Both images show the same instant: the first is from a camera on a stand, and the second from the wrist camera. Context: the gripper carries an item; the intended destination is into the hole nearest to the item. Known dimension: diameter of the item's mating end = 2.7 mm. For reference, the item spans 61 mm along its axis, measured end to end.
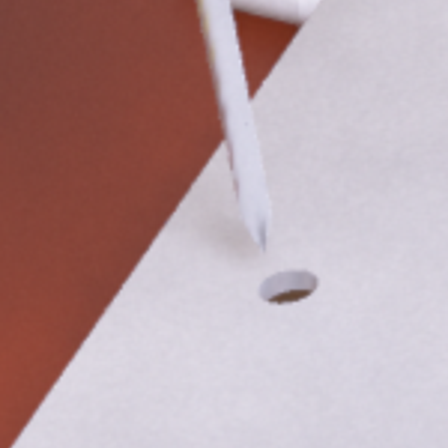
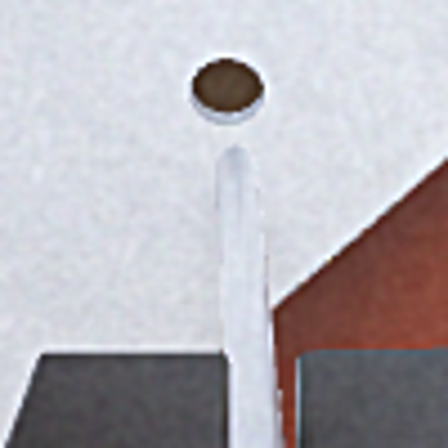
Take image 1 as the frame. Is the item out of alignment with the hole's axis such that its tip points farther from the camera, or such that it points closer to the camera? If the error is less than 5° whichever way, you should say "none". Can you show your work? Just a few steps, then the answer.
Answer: If it were straight, the item would be seen about 58° from end-on
It's seen about 51° from end-on
Its back end leans 58 - 51 = 7° closer to the camera, so its tip points farther from the camera
So: farther
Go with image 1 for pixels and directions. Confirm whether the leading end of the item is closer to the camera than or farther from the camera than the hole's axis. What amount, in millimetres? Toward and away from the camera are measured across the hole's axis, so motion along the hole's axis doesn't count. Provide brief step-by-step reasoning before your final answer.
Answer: Image 1: tip at (263, 250), hole at (288, 286)
Image 2: tip at (235, 145), hole at (226, 92)
Let g be the gap along the axis, d the offset away from image 1's camera, and s the offset to the right in image 1
s ≈ -1.4 mm
In image 1 it looks 3.5 mm out along the axis: 0.85 g + 0.53 d = 3.5
In image 2 it looks 3.7 mm out along the axis: 0.43 g + 0.87 d - 0.24 s = 3.7
Solving: g = 2.5 mm, d = 2.6 mm
So: farther, 2.6 mm
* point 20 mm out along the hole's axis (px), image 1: (247, 87)
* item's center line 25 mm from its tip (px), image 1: (216, 19)
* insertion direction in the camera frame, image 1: [0.11, 0.84, 0.53]
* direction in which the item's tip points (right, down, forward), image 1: [0.08, 0.77, 0.63]
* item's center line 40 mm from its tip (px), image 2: (254, 422)
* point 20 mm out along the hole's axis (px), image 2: (222, 233)
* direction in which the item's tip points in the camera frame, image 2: [-0.02, -0.21, 0.98]
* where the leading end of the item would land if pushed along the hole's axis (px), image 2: (235, 130)
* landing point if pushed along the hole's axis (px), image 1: (268, 274)
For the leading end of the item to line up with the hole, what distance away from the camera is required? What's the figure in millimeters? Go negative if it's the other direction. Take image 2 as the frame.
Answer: -2.9
